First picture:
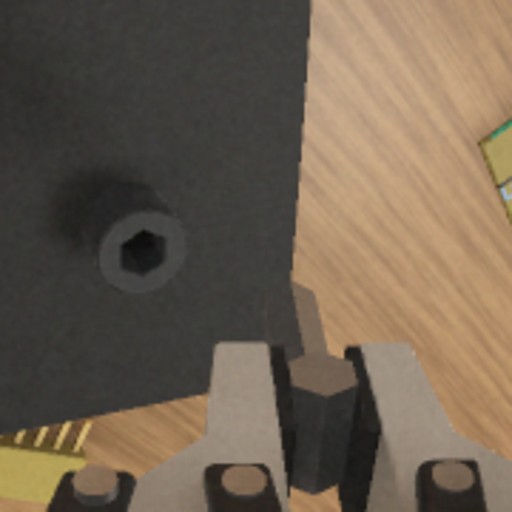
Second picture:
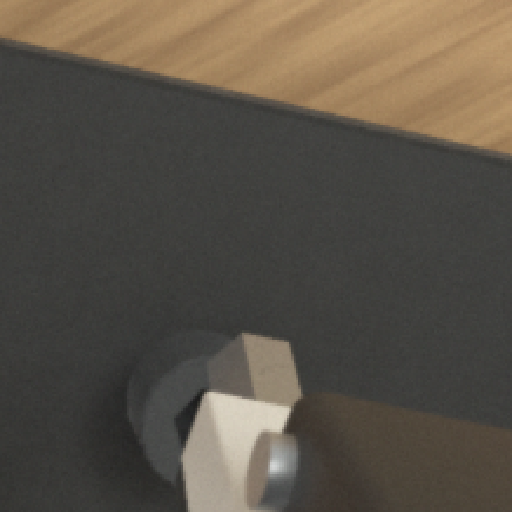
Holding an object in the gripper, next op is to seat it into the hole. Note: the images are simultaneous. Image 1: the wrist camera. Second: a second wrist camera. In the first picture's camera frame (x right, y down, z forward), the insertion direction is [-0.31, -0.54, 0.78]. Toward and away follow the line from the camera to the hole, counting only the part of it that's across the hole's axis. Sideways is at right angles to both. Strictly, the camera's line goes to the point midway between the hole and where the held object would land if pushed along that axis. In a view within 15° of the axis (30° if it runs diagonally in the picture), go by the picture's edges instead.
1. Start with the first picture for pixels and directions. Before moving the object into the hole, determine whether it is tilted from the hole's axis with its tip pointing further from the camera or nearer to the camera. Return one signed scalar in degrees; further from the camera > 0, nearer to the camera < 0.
+10

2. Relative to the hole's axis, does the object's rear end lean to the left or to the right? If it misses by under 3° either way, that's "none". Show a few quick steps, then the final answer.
Tip at (287, 302)
30 mm back along its center line: (310, 428)
If it were straight, that would be at (377, 421)
The difference has a component of 59.9 px to the left
At about 7.57 px/mm, that's 59.9 / 7.57 = 7.9 mm
Its rear end leans asin(7.9 / 30) = 15° that way, so its tip points to the right
Answer: Left

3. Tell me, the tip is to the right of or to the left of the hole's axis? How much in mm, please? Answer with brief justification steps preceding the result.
Tip at (287, 302), hole at (143, 253)
Gap along the axis ≈ 30.4 mm
Pushed straight in, it lands at (219, 213)
Its miss has a component of 85.9 px to the right
Scale that way ≈ 5.54 px/mm
Offset = 85.9 / 5.54 = 15.5 mm
Answer: Right, 15.5 mm
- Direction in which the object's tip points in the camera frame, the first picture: [0.00, -0.56, 0.83]
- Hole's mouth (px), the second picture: (213, 426)
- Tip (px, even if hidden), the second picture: (251, 369)
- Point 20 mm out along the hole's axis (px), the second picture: (248, 484)
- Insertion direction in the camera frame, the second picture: [-0.08, -0.29, 0.95]
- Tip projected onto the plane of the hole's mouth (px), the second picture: (196, 298)

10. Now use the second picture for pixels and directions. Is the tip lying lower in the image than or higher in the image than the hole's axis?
Higher

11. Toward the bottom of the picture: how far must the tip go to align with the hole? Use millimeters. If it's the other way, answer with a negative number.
+15.4
